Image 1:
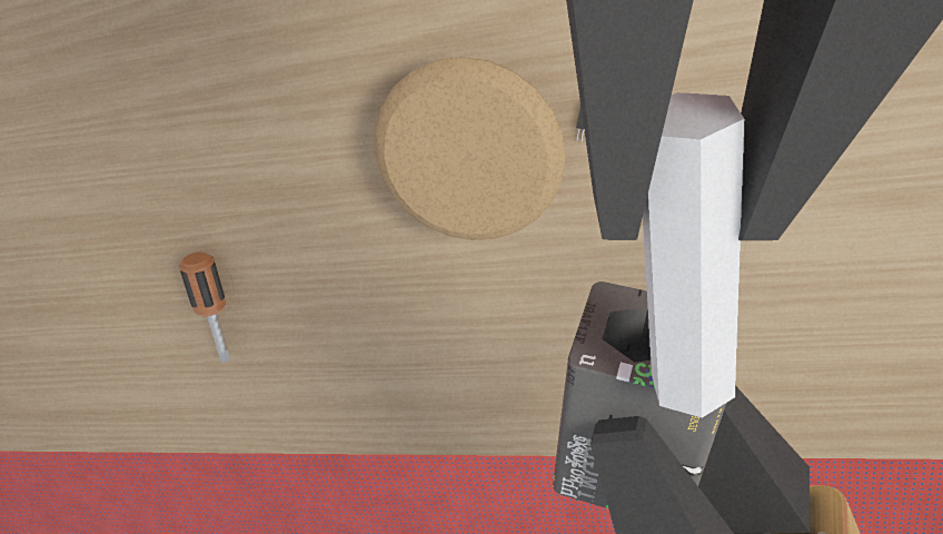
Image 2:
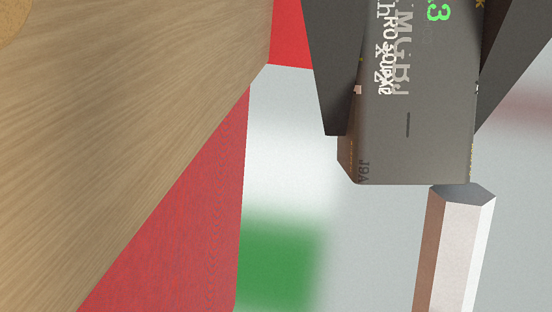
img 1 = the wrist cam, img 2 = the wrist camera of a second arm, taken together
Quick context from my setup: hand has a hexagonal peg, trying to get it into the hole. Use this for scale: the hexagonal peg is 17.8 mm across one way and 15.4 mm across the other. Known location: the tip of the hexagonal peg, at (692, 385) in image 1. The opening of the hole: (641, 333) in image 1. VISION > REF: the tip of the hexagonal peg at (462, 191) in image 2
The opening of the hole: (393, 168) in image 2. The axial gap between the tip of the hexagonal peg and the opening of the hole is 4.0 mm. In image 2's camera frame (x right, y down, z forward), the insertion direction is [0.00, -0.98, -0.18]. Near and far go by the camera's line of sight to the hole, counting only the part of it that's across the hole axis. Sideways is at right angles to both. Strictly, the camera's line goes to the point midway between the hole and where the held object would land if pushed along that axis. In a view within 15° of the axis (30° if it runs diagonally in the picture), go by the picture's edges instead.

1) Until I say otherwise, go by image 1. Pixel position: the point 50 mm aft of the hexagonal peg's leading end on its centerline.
(689, 185)
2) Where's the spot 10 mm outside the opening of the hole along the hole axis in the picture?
(647, 302)
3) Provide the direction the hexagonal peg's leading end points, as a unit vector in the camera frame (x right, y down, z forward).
[0.18, 0.79, 0.59]
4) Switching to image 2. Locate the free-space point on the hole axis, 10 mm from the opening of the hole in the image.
(391, 199)
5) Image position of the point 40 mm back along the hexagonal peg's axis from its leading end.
(442, 304)
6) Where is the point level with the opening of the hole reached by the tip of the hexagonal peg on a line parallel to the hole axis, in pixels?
(463, 178)
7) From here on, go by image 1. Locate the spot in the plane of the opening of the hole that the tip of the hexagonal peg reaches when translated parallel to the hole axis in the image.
(688, 398)
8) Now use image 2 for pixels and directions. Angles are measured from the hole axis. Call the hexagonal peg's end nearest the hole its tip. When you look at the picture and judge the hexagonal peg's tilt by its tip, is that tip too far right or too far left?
The tip is too far right.
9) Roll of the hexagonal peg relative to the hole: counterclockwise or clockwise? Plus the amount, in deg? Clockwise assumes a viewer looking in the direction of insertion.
Counterclockwise, 18 degrees
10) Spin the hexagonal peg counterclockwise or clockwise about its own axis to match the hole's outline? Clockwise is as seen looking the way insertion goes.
Clockwise
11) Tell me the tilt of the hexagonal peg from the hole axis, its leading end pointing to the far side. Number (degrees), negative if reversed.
-11
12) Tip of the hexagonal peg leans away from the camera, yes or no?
No
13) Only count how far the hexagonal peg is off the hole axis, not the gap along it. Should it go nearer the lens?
No
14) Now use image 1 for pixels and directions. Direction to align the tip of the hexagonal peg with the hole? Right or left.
Left
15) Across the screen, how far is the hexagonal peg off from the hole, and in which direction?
13.4 mm to the right
